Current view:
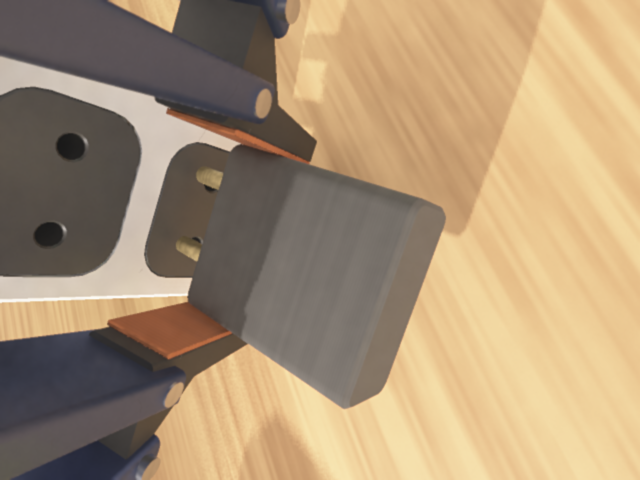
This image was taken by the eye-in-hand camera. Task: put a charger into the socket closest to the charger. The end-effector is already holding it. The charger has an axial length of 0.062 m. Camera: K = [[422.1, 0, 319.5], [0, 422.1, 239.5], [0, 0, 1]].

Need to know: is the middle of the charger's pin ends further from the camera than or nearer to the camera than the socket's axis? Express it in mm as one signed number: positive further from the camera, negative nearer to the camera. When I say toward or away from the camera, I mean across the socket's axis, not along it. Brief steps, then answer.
Tip at (192, 208), socket at (203, 214)
Gap along the axis ≈ 3.1 mm
Pushed straight in, it lands at (185, 205)
Its miss has a component of 20.8 px nearer to the camera
Scale that way ≈ 2.92 px/mm
Offset = 20.8 / 2.92 = 7.1 mm
=> -7.1

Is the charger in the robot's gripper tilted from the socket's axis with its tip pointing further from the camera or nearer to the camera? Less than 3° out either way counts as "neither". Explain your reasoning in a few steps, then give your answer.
Tip at (192, 208)
50 mm back along its center line: (344, 281)
If it were straight, that would be at (344, 282)
The difference has a component of 0.7 px nearer to the camera
At about 2.38 px/mm, that's 0.7 / 2.38 = 0.3 mm
Its tail end leans asin(0.3 / 50) = 0° that way
=> neither

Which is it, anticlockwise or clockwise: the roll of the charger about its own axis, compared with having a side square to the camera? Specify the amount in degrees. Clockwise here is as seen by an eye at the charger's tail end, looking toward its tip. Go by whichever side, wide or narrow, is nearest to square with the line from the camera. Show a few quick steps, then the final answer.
Across its tip, its midline runs from (180, 250) to (204, 166)
Square to the camera, that would run from (172, 248) to (211, 169)
So it's rolled about 13° anticlockwise
=> 13° anticlockwise
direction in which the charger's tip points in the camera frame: [-0.77, -0.33, 0.55]
